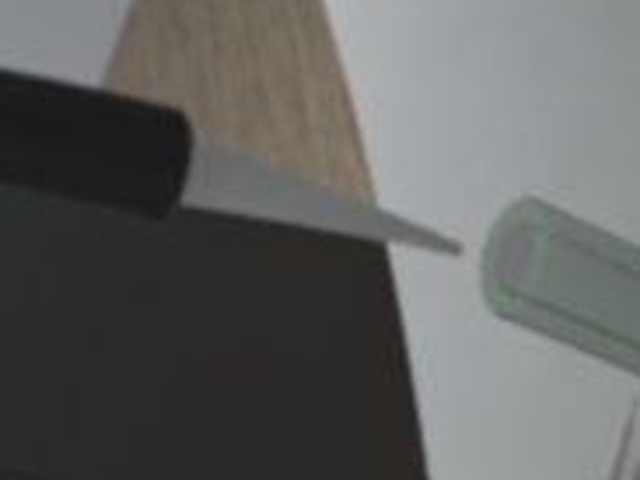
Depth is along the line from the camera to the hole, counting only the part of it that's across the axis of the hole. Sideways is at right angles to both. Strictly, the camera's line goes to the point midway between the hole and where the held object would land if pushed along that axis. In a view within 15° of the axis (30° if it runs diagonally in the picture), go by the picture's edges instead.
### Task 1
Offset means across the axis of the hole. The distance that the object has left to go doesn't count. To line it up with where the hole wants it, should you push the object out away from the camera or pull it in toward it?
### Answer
Pull in
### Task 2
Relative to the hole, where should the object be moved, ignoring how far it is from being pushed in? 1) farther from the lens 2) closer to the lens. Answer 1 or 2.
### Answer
2
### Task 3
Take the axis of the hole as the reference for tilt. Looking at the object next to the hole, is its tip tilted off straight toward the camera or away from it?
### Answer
Its tip is tilted off toward the camera.
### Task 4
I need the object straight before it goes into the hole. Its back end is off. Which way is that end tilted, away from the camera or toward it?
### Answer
Away from the camera.
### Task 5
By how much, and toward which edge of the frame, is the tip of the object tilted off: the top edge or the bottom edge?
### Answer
2° toward the top edge
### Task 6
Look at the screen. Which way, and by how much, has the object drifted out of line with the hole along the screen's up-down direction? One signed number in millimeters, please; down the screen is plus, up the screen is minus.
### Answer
+1.8 mm
